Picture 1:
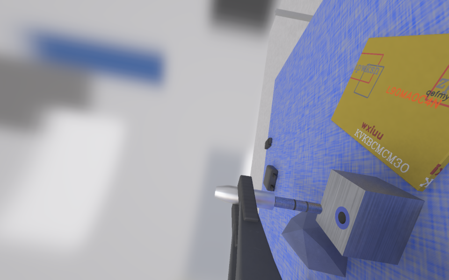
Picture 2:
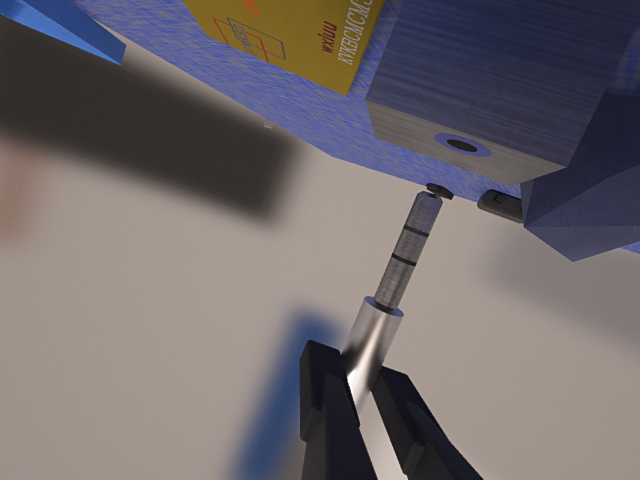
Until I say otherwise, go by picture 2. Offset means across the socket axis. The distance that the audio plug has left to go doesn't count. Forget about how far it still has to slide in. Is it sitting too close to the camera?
No

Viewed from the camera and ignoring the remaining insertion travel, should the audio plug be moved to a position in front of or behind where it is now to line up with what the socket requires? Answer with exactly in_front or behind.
in_front

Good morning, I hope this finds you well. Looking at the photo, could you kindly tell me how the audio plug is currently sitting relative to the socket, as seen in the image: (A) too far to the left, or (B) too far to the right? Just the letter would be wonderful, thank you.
A

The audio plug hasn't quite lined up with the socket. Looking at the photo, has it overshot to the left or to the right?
It has overshot to the left.
